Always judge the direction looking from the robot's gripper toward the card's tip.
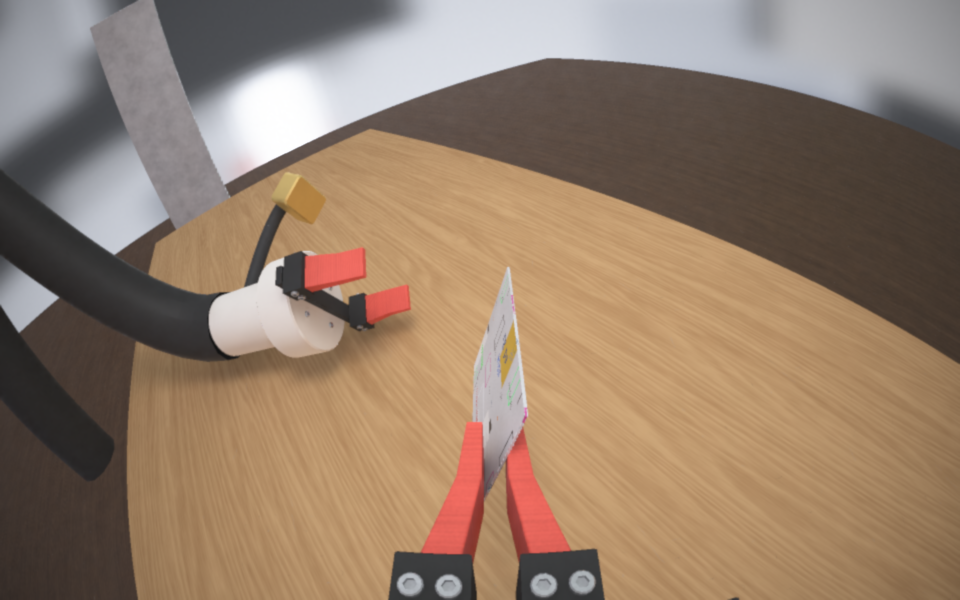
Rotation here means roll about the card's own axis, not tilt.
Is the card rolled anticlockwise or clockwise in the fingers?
Clockwise

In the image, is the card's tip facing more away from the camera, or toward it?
Away
